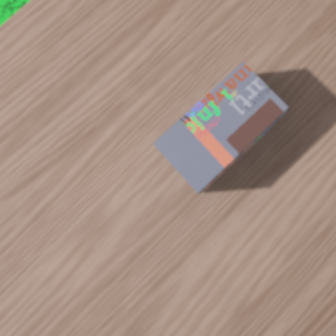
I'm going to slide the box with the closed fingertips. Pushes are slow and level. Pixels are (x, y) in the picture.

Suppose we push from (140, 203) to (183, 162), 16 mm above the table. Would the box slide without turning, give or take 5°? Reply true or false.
true
